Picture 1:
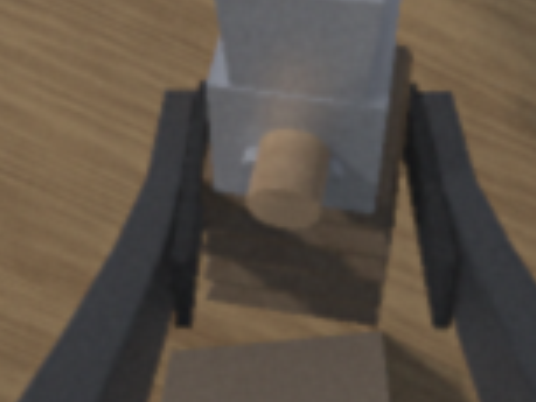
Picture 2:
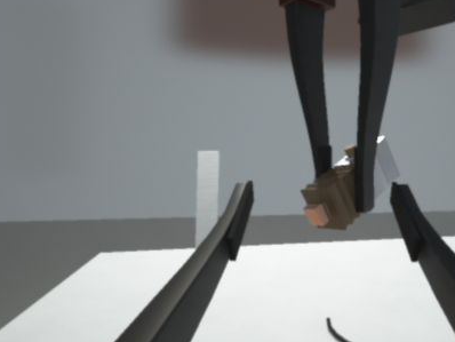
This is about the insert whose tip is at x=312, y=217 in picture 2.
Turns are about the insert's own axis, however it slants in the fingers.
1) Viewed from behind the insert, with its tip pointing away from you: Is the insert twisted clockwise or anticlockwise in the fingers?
clockwise
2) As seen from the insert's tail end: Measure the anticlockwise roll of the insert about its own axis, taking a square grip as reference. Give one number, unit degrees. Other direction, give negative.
-9
